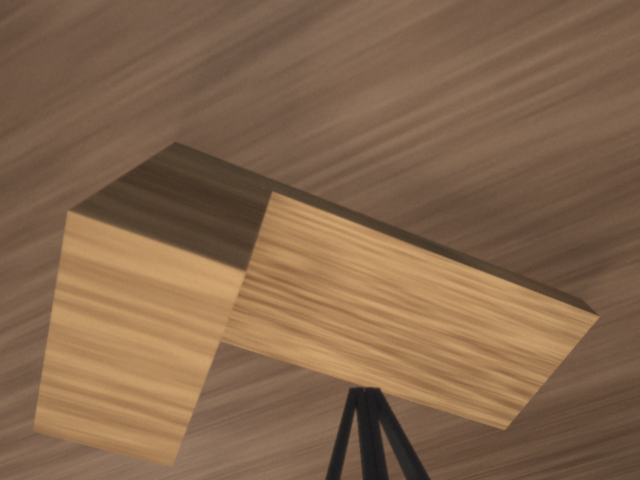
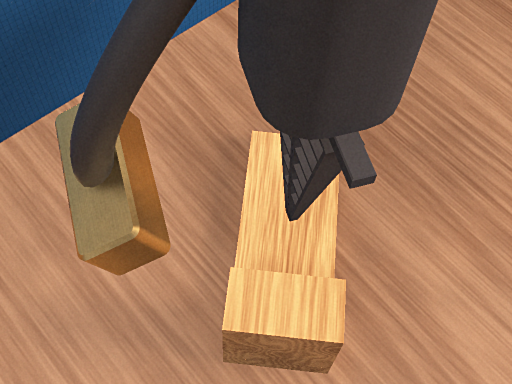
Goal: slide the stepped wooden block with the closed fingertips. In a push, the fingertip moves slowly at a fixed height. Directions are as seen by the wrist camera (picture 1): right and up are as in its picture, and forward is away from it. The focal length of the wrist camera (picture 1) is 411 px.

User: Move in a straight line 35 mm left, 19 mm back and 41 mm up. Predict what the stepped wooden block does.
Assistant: It slides, and turns counterclockwise by about 15° (seen from above).
